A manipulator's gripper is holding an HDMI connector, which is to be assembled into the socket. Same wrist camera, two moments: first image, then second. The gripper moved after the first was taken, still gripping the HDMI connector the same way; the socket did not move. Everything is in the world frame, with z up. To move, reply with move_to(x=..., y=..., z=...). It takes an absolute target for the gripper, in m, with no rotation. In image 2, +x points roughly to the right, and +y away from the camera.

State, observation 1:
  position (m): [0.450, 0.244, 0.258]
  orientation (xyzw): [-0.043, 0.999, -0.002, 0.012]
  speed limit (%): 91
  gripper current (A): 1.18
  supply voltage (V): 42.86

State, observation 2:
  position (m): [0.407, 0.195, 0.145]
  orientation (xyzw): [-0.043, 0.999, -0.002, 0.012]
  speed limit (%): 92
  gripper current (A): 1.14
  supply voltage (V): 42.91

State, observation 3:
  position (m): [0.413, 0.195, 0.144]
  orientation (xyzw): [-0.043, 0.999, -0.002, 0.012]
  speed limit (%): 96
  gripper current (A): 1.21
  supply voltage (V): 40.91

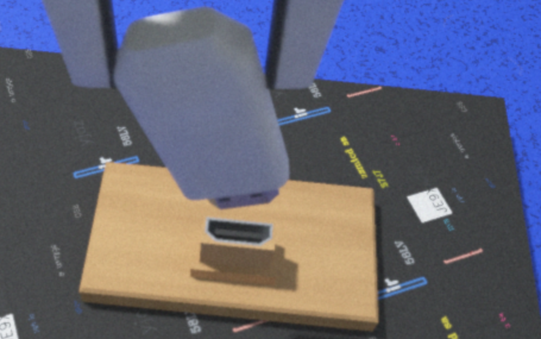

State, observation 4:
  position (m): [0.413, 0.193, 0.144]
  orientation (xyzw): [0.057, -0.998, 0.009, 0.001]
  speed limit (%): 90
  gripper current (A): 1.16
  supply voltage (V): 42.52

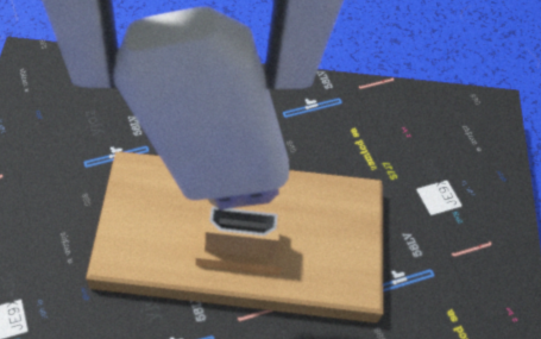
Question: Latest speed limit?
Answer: 90%
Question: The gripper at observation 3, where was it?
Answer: [0.413, 0.195, 0.144]
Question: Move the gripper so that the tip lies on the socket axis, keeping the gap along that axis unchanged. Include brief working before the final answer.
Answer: Now at [0.413, 0.193, 0.144]
Move by [0.001, 0.009, 0.000]
x: 0.413 + 0.001 = 0.414
y: 0.193 + 0.009 = 0.202
z: 0.144 + 0.000 = 0.144
=> move_to(x=0.414, y=0.202, z=0.144)
